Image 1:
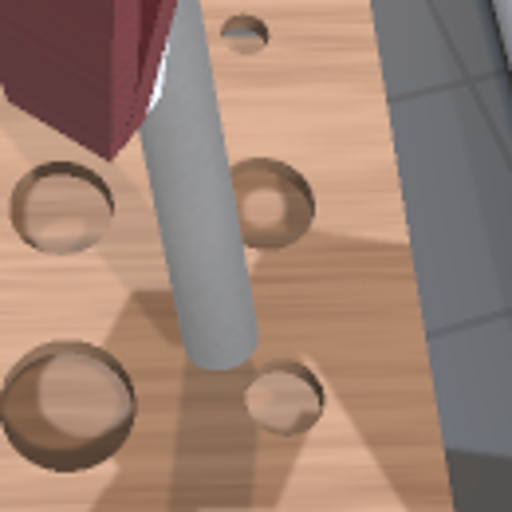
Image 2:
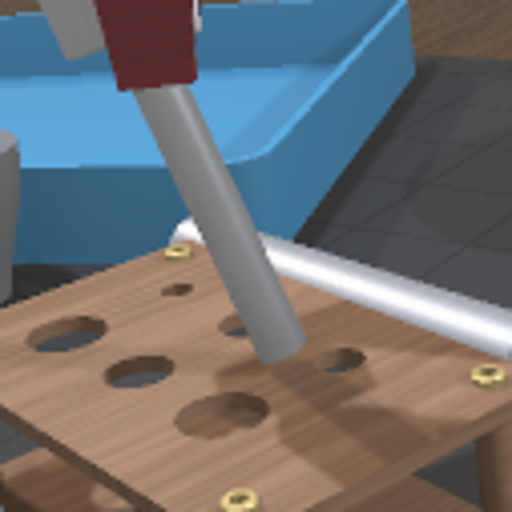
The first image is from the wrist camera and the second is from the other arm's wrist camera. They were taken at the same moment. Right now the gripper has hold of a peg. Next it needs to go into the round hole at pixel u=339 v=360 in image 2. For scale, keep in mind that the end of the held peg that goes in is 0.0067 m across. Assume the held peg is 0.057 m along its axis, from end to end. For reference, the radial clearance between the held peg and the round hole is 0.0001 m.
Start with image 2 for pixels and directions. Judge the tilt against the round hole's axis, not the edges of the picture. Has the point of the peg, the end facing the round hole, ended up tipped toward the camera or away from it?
Toward the camera
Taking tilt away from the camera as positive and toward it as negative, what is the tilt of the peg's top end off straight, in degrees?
+4°
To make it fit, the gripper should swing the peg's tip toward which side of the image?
Left
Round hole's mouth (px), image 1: (285, 397)
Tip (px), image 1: (220, 338)
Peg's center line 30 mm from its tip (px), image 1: (173, 91)
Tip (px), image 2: (283, 349)
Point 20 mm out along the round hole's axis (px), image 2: (322, 217)
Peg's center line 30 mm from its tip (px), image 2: (187, 146)
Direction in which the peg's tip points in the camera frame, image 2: [0.40, 0.90, 0.18]
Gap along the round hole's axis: 2.4 mm
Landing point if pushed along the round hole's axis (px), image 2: (285, 365)
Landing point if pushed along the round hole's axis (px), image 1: (218, 351)
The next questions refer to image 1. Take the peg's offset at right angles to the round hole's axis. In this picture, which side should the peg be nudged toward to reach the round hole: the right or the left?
It should be nudged toward the right.
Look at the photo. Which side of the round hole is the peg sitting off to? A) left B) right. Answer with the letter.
A
